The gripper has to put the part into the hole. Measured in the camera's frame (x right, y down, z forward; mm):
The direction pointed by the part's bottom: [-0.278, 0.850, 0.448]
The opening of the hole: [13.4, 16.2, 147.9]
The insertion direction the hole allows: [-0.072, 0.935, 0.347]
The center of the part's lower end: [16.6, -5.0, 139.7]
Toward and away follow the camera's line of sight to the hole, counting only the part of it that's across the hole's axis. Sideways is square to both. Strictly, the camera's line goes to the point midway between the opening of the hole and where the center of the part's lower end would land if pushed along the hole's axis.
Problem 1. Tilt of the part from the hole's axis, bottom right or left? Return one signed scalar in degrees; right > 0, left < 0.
-13
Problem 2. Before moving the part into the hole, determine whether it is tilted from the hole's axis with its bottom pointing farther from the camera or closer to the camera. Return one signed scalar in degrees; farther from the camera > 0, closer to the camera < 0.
+6
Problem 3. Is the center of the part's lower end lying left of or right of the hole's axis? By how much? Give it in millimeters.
2 mm right
